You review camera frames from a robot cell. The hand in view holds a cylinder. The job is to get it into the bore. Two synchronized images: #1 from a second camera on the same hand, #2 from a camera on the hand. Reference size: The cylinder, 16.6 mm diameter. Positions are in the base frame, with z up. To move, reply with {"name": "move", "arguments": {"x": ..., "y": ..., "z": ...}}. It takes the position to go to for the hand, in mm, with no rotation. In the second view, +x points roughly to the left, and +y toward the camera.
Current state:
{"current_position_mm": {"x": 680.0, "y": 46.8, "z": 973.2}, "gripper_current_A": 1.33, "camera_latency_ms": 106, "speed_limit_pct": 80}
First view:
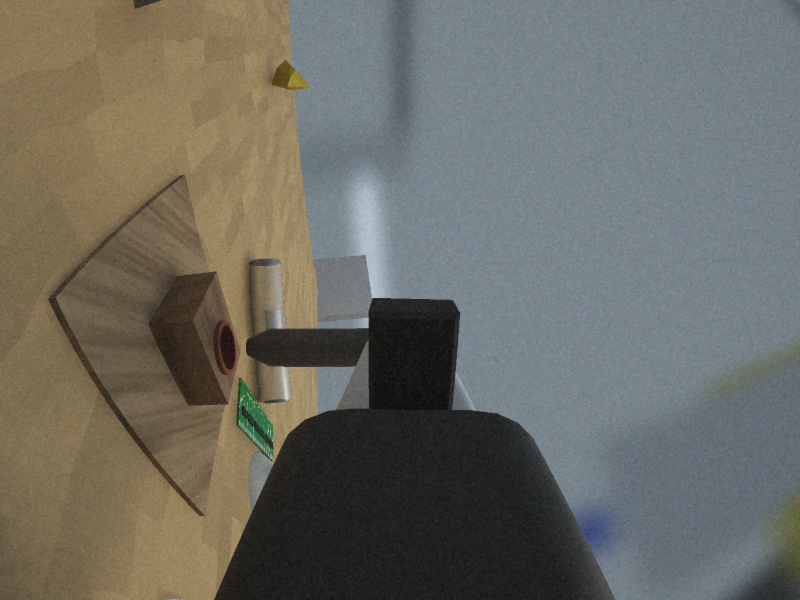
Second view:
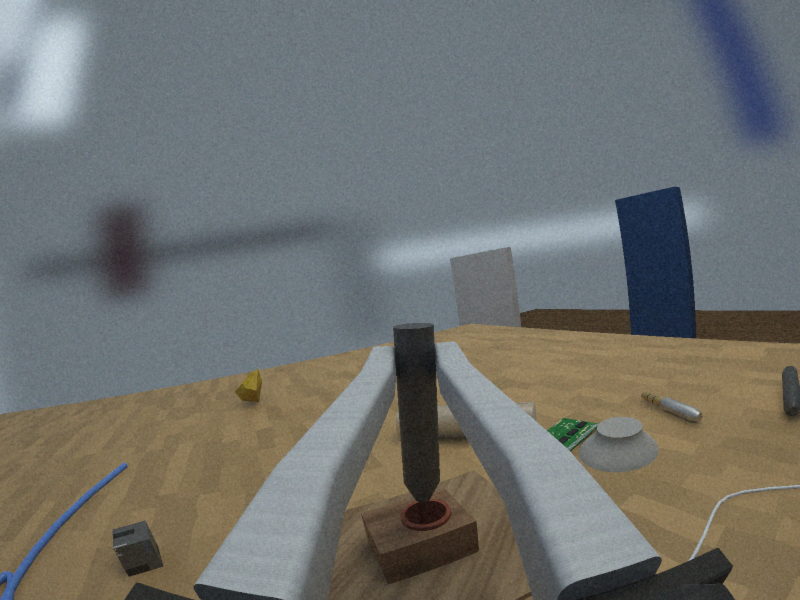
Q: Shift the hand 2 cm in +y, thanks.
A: {"name": "move", "arguments": {"x": 680.0, "y": 66.8, "z": 973.2}}
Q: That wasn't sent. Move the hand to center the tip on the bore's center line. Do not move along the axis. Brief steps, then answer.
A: Now at {"x": 680.0, "y": 46.8, "z": 973.2}
Move by {"x": 0.0, "y": -1.9, "z": 0.0}
x: 680.0 + 0.0 = 680.0
y: 46.8 - 1.9 = 44.9
z: 973.2 + 0.0 = 973.2
=> {"name": "move", "arguments": {"x": 680.0, "y": 44.9, "z": 973.2}}
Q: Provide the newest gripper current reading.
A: 1.33 A
